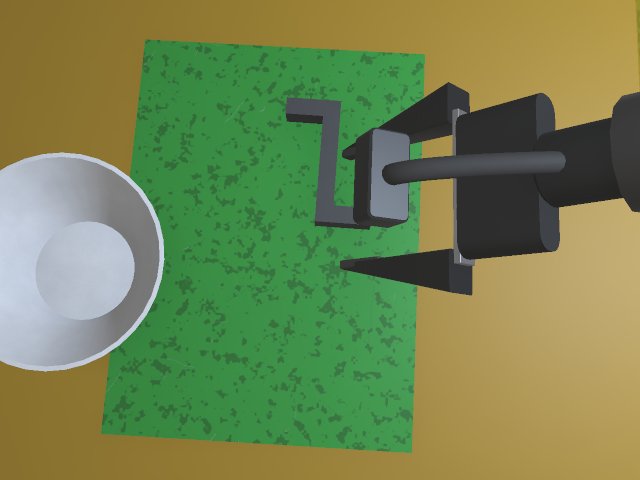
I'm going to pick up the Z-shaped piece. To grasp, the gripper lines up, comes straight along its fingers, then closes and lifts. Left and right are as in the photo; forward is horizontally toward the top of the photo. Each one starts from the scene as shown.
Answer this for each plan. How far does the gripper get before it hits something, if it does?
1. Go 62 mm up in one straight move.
All the way
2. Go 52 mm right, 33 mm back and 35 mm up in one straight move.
All the way
